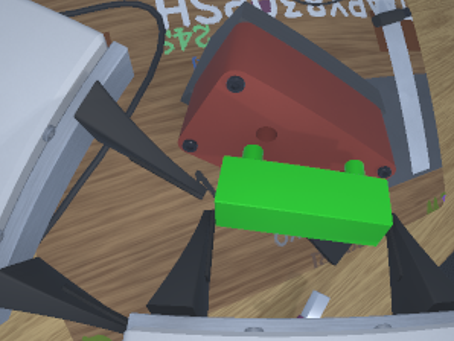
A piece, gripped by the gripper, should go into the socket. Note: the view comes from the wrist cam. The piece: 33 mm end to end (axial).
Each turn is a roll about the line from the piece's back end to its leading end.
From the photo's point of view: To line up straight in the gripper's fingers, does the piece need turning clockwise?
no
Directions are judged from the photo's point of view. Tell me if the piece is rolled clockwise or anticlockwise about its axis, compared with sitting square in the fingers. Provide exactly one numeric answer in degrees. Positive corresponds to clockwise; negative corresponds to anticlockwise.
3.6
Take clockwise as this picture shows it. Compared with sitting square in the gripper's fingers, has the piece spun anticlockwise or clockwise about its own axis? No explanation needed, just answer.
clockwise
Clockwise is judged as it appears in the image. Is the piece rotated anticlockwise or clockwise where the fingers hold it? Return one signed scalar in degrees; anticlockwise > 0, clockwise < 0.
-3.6
